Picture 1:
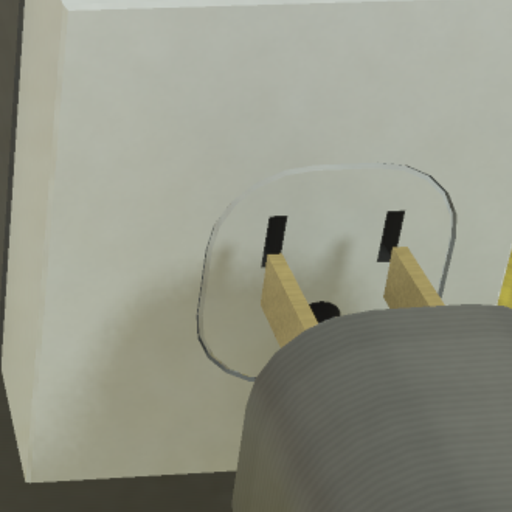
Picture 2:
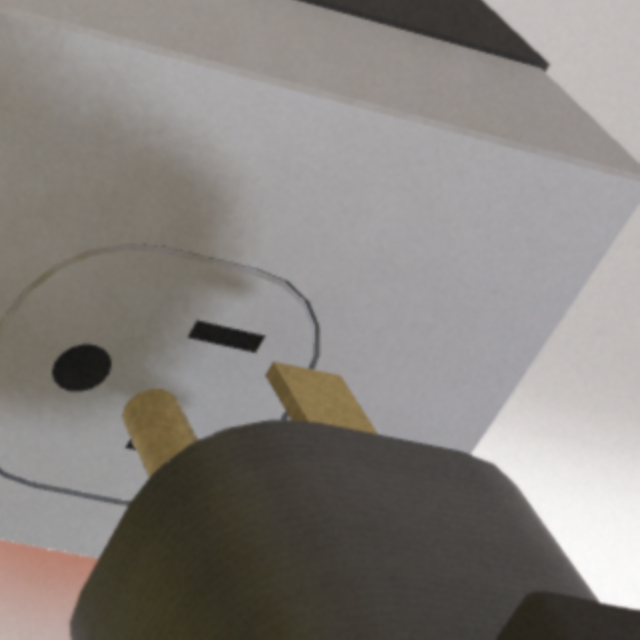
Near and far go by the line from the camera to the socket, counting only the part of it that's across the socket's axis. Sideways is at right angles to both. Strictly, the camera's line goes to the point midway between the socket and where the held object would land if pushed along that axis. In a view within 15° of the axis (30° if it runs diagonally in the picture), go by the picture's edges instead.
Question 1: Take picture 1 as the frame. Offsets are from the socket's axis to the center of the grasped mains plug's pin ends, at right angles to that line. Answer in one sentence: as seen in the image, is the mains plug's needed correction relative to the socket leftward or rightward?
Its needed correction is rightward.
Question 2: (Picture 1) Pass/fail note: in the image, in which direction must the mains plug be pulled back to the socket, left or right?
Right
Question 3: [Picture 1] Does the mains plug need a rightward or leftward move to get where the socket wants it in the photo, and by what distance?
Rightward, 2 mm
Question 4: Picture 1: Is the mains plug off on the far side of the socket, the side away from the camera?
No
